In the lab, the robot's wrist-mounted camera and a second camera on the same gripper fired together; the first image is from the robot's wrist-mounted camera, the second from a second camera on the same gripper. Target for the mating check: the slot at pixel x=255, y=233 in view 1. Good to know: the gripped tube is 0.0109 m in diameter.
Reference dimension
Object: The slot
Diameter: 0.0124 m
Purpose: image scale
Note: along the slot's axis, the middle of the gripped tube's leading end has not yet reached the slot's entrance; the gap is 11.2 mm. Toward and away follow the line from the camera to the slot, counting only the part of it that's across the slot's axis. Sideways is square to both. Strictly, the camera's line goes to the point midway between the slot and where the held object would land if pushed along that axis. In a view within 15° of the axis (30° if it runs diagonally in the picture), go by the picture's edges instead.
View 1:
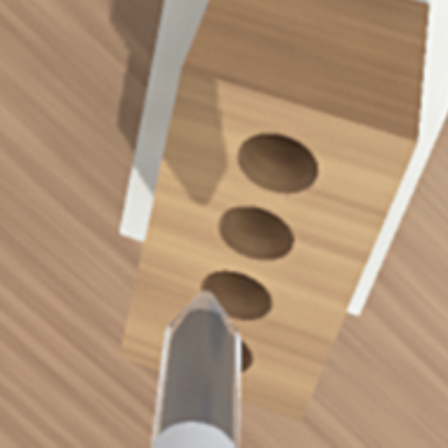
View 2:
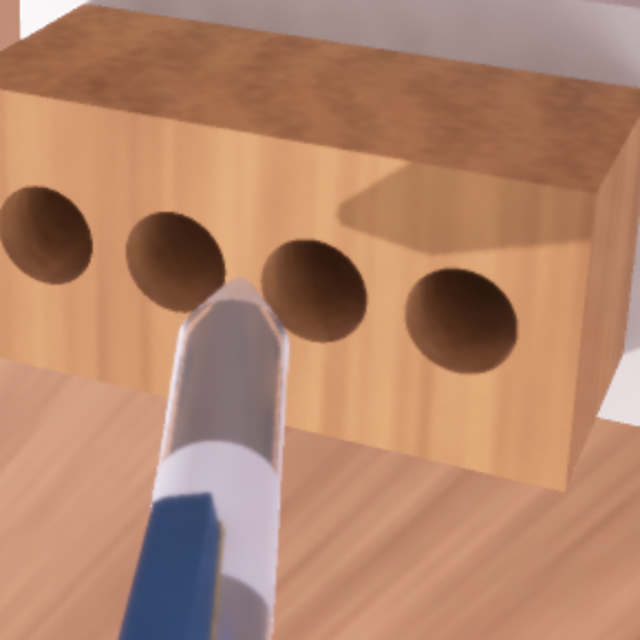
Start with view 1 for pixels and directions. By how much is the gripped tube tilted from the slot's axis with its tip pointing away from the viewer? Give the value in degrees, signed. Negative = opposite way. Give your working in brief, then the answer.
If it were straight, the gripped tube would be seen about 55° from end-on
It's seen about 36° from end-on
Its back end leans 55 - 36 = 19° toward the viewer, so its tip points away from the viewer
Answer: 19
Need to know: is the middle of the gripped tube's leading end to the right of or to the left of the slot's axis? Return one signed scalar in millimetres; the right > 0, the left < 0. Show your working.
Tip at [205, 298], slot at [255, 233]
Gap along the axis ≈ 11.2 mm
Pushed straight in, it lands at [222, 240]
Its miss has a component of 30.7 px to the left
Scale that way ≈ 6.31 px/mm
Offset = 30.7 / 6.31 = 4.9 mm
Answer: -4.9
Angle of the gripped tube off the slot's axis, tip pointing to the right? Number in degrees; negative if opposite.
-8
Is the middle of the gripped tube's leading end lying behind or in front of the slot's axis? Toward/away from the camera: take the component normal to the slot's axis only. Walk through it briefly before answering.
View 1: tip at [205, 298], slot at [255, 233]
View 2: tip at [239, 287], slot at [313, 291]
Let g be the gap along the axis, d the offset away from view 1's camera, and s the offset to the right in view 1
s ≈ -4.9 mm
In view 1 it looks 11.2 mm out along the axis: 0.78 g + 0.63 d + 0.01 s = 11.2
In view 2 it looks -6.0 mm across the axis (right is positive): -0.83 d + 0.56 s = -6.0
Solving: g = 11.3 mm, d = 3.9 mm
Answer: Behind
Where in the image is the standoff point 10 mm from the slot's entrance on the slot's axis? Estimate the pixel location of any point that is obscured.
[242, 286]
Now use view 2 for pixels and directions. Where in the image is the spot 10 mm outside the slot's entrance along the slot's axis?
[279, 331]
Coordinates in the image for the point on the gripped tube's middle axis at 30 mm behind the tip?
[218, 484]
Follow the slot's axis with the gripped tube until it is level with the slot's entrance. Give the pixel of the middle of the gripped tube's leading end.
[279, 244]
